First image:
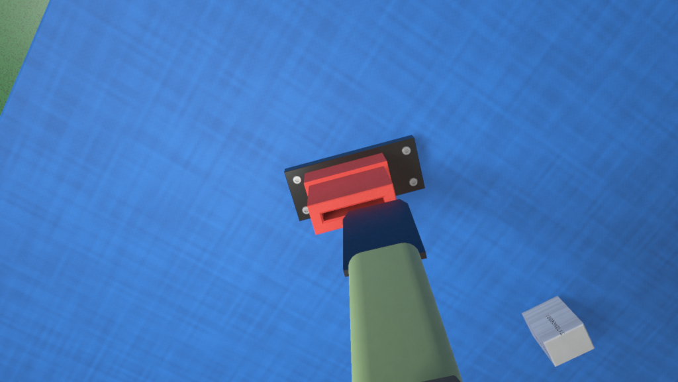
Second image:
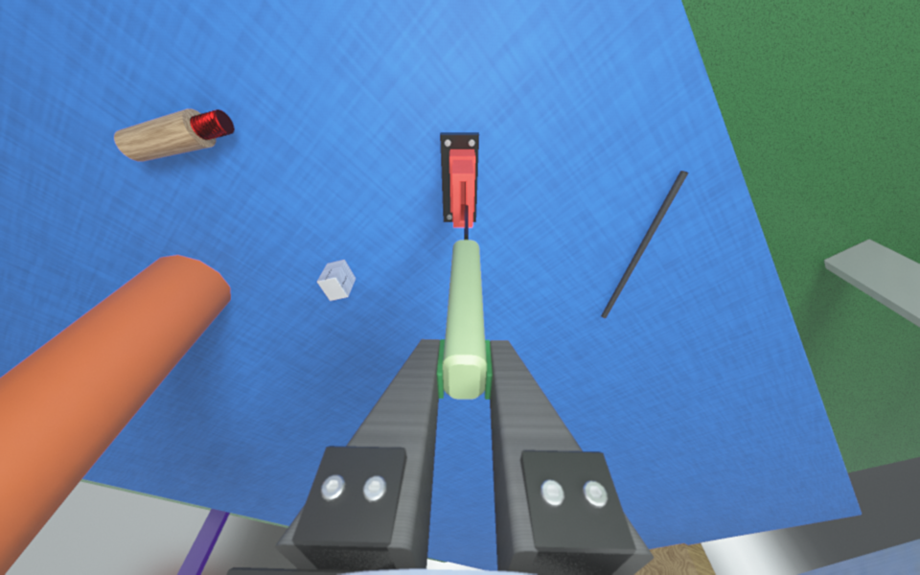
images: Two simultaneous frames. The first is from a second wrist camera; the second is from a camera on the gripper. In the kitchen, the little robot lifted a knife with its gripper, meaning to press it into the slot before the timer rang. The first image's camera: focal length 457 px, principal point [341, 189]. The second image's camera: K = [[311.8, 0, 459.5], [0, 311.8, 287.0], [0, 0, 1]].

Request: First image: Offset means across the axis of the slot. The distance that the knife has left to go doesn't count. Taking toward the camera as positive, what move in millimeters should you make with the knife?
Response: -2 mm
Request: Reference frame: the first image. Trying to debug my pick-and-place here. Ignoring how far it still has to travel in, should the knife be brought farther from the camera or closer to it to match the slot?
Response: Farther
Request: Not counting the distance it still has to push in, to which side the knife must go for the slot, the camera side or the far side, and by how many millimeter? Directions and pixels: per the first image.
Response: To the far side, 2 mm.
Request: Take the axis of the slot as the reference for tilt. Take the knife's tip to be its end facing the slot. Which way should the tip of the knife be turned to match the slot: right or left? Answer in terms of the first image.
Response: Left
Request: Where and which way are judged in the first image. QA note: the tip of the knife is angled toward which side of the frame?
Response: Right
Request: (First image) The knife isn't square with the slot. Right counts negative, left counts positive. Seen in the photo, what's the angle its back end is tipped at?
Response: 3°
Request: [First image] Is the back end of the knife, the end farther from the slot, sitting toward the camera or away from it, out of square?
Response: Away from it
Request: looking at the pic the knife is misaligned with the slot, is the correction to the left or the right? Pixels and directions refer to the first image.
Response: to the left
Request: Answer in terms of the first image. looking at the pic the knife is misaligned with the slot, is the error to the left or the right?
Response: to the right
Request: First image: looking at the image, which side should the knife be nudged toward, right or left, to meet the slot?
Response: left
